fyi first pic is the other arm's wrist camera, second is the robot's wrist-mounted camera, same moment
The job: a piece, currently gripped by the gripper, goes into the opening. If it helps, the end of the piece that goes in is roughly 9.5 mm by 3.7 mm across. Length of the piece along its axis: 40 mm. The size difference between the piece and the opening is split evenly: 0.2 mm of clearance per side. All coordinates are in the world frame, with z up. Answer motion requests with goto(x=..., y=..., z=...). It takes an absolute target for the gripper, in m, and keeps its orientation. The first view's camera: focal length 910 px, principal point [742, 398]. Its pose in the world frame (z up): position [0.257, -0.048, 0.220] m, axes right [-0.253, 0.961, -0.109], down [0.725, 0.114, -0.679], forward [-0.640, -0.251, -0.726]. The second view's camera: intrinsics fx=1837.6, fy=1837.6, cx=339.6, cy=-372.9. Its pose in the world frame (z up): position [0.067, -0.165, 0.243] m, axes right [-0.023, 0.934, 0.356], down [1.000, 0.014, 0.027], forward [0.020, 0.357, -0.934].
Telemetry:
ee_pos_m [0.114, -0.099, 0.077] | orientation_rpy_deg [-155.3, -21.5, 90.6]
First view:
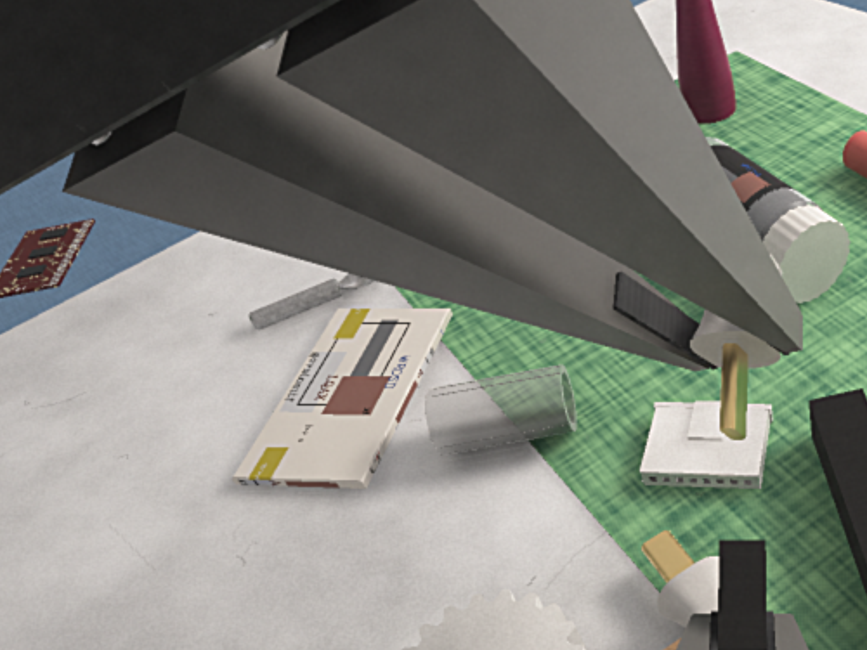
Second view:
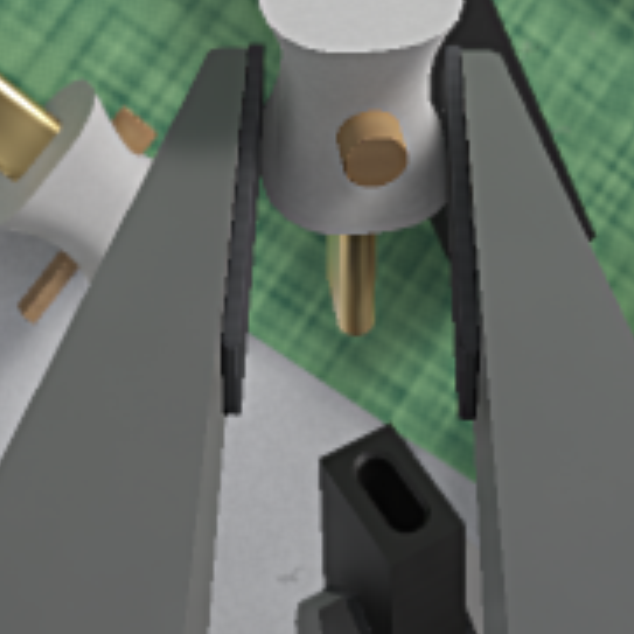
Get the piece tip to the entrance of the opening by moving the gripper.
goto(x=0.137, y=-0.091, z=0.071)

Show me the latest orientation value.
[-155.3, -21.5, 90.6]

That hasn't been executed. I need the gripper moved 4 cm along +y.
goto(x=0.114, y=-0.059, z=0.077)
